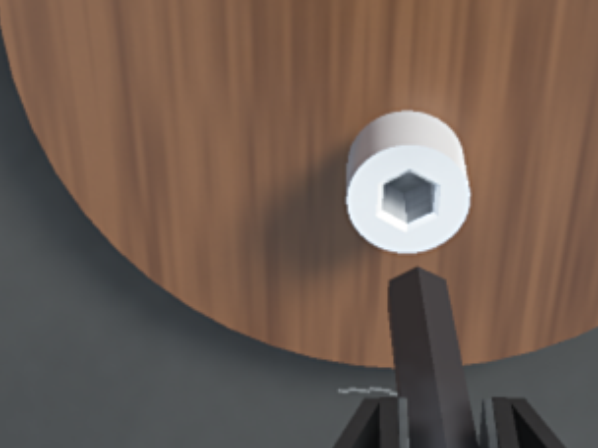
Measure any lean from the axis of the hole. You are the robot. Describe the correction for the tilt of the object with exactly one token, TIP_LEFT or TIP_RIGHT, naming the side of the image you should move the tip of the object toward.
TIP_RIGHT
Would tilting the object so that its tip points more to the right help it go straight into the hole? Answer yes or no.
yes
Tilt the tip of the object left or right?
Right
